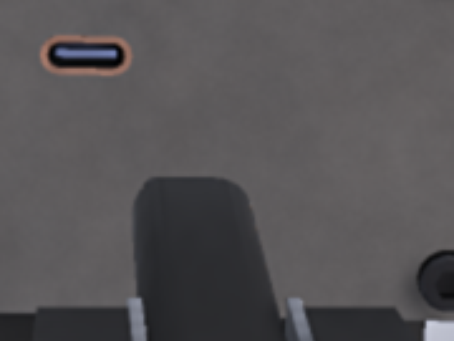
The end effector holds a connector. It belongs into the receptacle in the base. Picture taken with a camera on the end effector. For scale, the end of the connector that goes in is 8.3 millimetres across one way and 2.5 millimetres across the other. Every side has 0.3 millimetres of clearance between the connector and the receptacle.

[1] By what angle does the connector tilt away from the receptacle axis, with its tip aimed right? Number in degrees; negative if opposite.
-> 1
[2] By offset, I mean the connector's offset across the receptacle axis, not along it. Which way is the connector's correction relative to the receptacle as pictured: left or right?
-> Left
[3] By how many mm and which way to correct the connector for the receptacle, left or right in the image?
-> 8.4 mm left
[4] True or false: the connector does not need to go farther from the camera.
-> True
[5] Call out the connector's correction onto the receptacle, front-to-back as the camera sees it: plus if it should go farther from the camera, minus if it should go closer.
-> -4.2 mm
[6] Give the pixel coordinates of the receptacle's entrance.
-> (86, 55)
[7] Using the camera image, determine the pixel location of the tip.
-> (186, 189)
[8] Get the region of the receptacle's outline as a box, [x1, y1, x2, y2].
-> [47, 41, 125, 68]
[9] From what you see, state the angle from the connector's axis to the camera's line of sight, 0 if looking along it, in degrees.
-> 21 degrees
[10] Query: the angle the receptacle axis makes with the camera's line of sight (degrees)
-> 16 degrees
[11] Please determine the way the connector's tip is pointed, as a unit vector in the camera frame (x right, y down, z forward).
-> [0.02, -0.17, 0.98]
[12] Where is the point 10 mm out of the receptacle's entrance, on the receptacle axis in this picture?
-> (87, 81)
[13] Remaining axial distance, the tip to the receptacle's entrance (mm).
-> 34.1 mm
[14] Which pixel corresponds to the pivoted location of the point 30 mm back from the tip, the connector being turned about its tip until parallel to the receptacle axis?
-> (215, 330)
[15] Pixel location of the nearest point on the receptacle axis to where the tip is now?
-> (91, 157)
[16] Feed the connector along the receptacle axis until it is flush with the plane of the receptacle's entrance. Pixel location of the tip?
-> (165, 81)
